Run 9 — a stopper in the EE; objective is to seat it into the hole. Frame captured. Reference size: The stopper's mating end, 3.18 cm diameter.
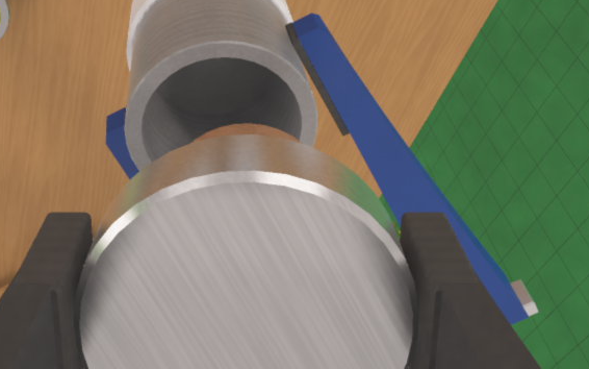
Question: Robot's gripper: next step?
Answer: Tilt the stopper's rear end 4° to the right and 9° further from the camera, pivoting on its leading end. Move the stopper 3 mm to the left. Then push it straight in.
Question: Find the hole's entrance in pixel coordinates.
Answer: (222, 129)
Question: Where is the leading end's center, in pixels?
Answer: (246, 199)
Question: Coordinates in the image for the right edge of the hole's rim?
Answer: (301, 118)
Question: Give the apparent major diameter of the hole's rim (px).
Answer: 161 px
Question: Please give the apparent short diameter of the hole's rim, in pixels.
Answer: 136 px
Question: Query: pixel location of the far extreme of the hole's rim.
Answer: (231, 193)
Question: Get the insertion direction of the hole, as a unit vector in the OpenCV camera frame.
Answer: [-0.09, -0.44, 0.89]
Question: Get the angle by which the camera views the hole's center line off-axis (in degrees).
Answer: 32°
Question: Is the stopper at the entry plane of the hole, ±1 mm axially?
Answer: No
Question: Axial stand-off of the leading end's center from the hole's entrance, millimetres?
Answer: 24 mm
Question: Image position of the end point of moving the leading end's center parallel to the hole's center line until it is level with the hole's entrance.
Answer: (235, 125)
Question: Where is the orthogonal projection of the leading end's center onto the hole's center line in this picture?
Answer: (231, 204)
